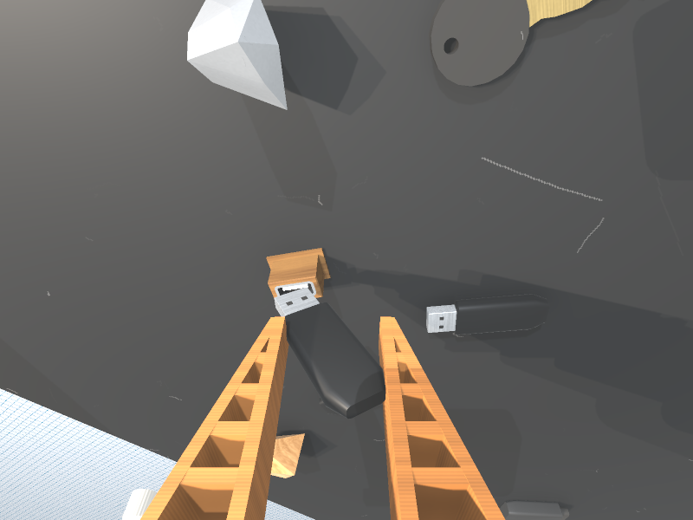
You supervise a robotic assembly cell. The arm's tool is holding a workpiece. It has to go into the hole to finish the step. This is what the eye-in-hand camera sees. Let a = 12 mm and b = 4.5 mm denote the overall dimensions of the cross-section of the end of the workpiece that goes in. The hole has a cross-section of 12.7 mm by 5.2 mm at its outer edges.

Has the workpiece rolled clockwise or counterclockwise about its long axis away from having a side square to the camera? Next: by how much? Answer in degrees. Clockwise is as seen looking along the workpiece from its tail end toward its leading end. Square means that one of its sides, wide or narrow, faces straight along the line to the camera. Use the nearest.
Clockwise, 22 degrees
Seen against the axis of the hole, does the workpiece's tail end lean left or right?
Right
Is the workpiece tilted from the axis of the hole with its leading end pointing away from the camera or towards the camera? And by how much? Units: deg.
Away, 13 degrees
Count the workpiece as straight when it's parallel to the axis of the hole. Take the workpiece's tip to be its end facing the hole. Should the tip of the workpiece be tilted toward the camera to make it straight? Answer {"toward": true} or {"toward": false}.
{"toward": true}
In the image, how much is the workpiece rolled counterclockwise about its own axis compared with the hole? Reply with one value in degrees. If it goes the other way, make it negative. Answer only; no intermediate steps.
-11
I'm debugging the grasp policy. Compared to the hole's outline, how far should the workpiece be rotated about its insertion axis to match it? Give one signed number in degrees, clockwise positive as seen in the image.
-11°
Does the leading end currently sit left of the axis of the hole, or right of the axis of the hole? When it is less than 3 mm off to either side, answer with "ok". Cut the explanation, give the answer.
ok
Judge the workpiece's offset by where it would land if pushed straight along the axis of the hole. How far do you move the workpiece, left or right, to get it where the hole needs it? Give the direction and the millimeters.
1.1 mm right
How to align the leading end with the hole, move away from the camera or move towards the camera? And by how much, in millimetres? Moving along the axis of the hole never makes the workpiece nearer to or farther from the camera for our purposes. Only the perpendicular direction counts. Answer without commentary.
Away, 5.7 mm
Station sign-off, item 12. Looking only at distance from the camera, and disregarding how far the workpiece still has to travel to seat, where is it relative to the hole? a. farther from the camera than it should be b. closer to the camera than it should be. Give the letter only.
b
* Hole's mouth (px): (295,290)
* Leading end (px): (291,297)
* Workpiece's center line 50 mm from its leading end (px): (367,404)
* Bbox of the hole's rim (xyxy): [277, 283, 313, 298]
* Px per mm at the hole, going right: 2.7
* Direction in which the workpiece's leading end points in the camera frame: [-0.48, -0.45, 0.75]
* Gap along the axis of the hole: 9.4 mm
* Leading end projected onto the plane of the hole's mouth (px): (294,278)
